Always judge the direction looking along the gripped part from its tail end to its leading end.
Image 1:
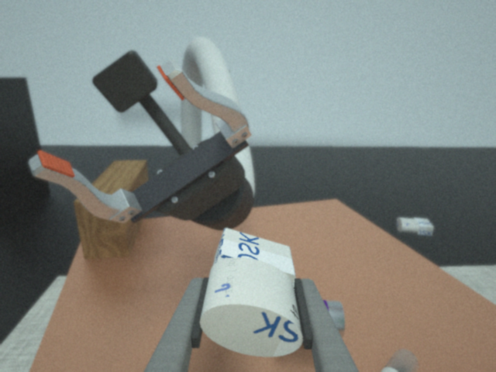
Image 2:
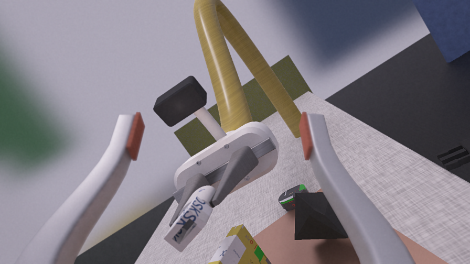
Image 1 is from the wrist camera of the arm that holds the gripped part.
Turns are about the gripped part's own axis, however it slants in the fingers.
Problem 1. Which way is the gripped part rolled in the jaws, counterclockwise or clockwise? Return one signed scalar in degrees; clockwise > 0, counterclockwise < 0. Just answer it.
+18

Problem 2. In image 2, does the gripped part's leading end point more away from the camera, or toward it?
Toward
